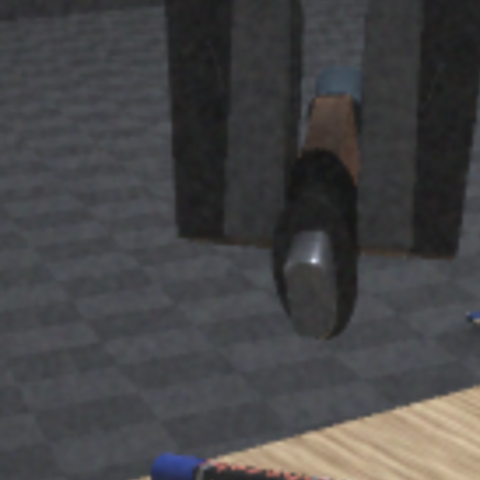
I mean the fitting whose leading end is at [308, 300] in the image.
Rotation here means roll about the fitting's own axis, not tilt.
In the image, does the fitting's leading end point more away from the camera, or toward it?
toward
